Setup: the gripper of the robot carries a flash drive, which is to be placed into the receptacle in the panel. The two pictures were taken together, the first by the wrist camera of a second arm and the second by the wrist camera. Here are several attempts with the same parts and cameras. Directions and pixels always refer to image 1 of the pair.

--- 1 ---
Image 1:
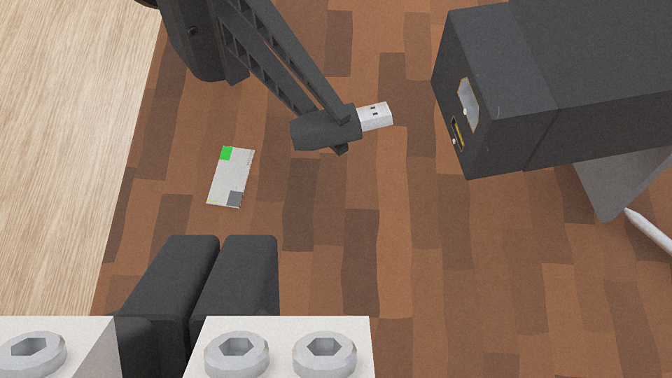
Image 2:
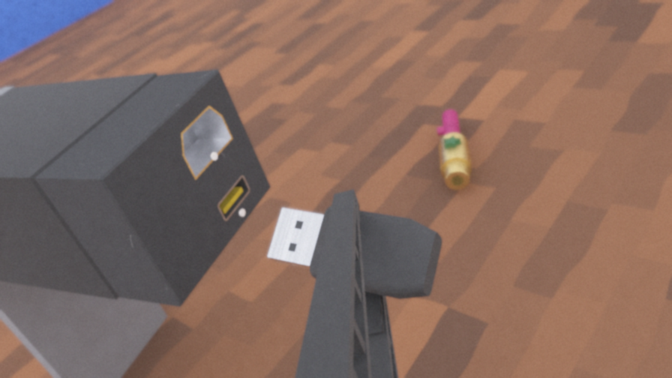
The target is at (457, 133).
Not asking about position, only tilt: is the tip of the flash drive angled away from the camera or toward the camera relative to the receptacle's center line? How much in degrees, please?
7° toward
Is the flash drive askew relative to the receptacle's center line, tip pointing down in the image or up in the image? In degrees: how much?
4° up
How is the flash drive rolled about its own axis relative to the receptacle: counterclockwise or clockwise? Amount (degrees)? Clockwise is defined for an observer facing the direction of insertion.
31° counterclockwise
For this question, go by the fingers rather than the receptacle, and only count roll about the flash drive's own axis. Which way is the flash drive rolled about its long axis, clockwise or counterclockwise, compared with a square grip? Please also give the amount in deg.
31° counterclockwise
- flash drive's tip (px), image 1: (390, 112)
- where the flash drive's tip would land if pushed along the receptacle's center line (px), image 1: (446, 103)
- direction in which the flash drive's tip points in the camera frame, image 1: [0.97, -0.23, -0.02]
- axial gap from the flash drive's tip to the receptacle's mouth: 22 mm

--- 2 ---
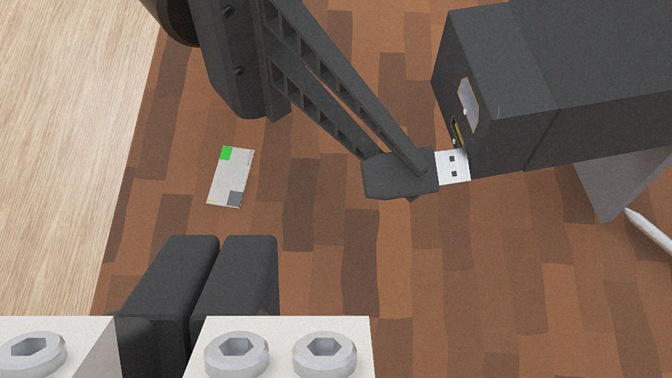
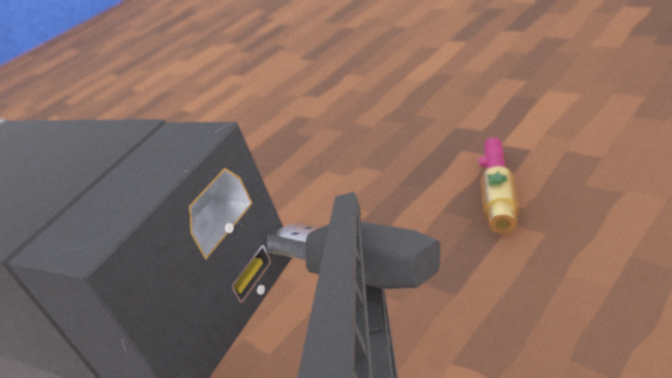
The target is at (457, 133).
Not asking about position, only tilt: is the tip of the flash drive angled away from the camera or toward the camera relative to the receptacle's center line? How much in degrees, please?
3° toward
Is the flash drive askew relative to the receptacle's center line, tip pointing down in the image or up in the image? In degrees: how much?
1° down
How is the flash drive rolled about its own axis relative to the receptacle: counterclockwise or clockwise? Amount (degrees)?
28° clockwise
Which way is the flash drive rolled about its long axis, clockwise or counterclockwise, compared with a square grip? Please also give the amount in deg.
28° clockwise
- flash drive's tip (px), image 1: (467, 164)
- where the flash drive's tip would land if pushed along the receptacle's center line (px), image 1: (468, 163)
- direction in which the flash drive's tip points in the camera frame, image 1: [0.99, -0.15, 0.06]
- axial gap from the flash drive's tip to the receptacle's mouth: 0 mm

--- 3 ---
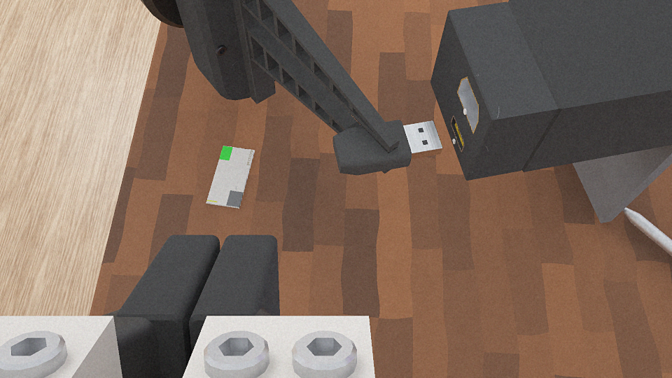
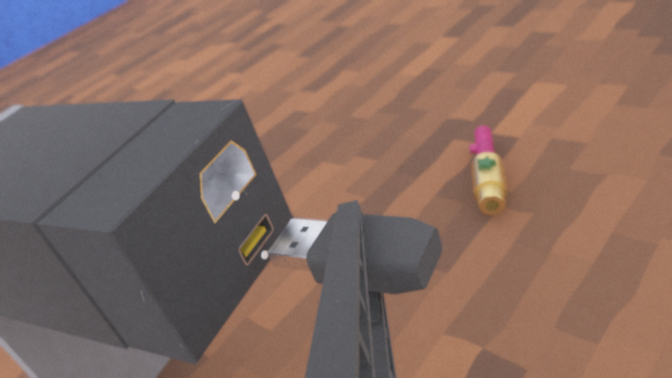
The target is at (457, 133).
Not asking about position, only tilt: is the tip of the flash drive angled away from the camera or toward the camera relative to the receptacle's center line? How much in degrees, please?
0°
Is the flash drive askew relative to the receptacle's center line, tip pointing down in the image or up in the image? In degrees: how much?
0°
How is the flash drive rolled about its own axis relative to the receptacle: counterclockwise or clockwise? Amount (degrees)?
0°
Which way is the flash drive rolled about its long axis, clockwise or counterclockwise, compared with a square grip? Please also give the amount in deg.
0°
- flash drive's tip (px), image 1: (437, 137)
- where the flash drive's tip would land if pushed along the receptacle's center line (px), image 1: (457, 133)
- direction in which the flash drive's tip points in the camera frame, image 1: [0.98, -0.18, 0.11]
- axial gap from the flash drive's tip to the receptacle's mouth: 8 mm

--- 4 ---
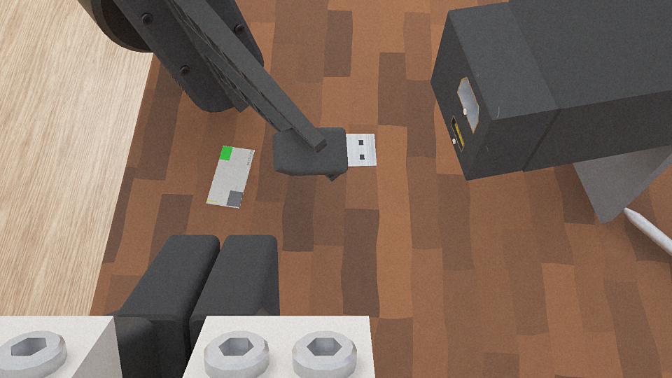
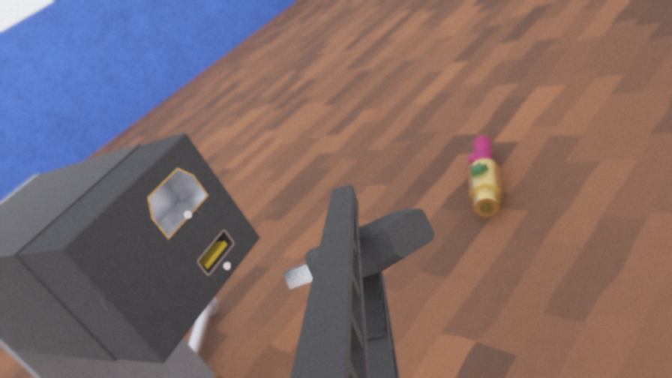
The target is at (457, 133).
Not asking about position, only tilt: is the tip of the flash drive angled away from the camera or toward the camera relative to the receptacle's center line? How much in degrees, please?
13° away
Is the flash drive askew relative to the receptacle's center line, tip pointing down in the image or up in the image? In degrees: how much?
8° down
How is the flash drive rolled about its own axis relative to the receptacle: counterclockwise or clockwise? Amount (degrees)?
24° clockwise
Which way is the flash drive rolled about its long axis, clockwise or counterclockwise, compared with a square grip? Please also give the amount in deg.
23° clockwise
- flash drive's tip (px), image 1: (373, 150)
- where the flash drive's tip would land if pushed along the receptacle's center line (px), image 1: (451, 137)
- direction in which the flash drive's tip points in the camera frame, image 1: [0.94, -0.04, 0.33]
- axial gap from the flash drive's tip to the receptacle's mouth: 30 mm

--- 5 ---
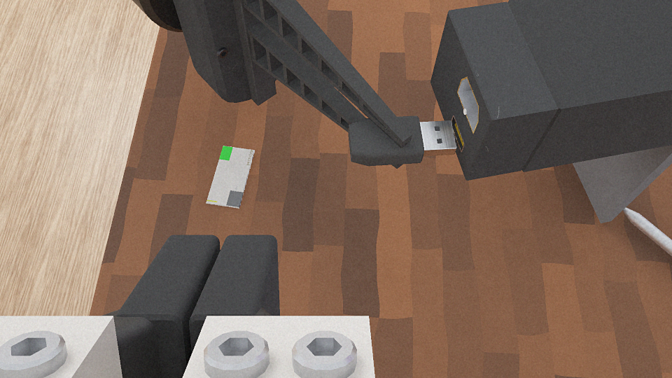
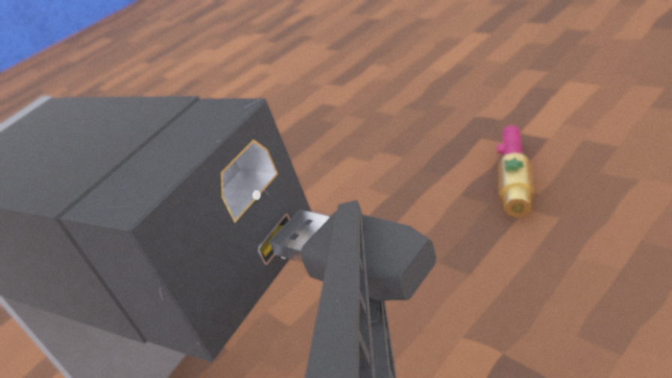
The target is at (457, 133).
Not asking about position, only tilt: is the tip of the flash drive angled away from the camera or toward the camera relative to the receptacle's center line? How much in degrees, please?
4° toward
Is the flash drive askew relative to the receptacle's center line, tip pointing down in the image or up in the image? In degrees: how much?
7° down
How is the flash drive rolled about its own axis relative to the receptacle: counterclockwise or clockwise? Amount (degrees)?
0°
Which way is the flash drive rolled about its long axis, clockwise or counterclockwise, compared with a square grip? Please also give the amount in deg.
0°
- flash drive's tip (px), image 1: (452, 137)
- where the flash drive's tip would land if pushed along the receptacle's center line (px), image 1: (459, 136)
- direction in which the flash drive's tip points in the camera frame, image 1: [1.00, -0.06, 0.05]
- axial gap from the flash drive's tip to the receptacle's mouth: 3 mm
